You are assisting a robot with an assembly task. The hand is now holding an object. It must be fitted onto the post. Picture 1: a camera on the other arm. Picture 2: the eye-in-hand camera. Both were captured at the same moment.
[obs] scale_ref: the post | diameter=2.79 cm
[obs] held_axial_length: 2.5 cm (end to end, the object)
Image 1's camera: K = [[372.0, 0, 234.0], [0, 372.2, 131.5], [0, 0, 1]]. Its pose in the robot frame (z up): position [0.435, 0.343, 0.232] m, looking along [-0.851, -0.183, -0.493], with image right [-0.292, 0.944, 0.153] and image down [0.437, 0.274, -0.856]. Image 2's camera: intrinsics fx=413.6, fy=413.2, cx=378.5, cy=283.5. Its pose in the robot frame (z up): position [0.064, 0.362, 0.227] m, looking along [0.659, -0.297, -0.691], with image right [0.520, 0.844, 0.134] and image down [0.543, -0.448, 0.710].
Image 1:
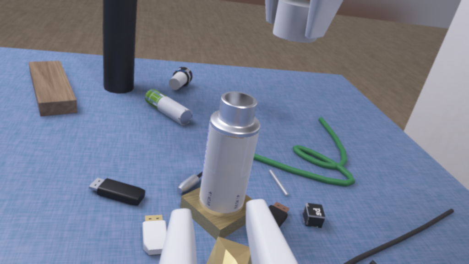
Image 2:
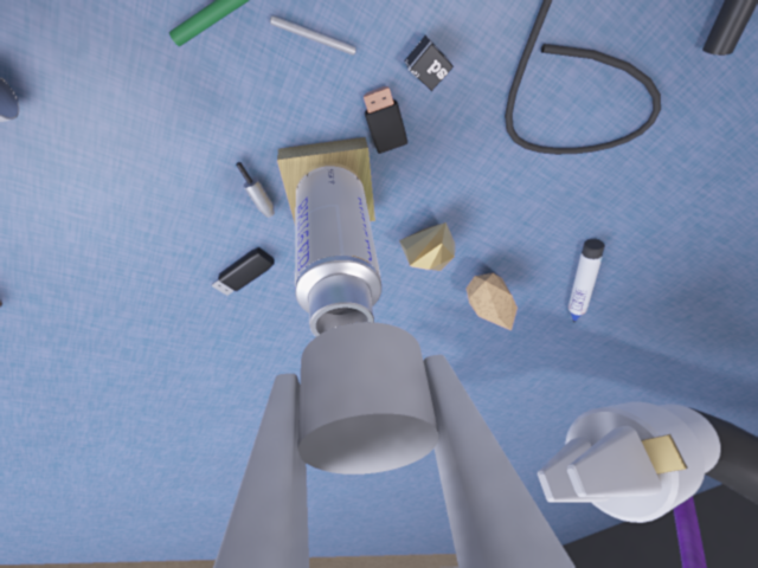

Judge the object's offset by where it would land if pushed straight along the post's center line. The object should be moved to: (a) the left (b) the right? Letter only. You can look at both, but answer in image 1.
a

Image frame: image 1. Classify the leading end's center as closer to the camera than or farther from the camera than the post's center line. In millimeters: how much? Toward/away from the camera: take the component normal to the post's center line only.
29 mm farther

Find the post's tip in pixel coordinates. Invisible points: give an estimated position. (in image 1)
(239, 98)

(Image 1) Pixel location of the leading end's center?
(294, 36)

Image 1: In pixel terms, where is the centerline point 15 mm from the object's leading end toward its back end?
(298, 16)

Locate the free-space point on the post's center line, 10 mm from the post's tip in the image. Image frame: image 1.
(241, 86)

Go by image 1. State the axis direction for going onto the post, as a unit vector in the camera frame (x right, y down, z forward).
[-0.15, 0.86, 0.49]

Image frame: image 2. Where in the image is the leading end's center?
(361, 359)

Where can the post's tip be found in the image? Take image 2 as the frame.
(342, 324)

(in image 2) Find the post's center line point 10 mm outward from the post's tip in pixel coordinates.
(344, 343)

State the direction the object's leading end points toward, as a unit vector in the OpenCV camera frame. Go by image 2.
[-0.10, -0.71, 0.69]

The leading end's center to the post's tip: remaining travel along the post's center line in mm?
47 mm

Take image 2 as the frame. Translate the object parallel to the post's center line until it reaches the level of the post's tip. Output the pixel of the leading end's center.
(347, 248)

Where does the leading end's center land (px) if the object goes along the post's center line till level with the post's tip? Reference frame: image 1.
(280, 92)
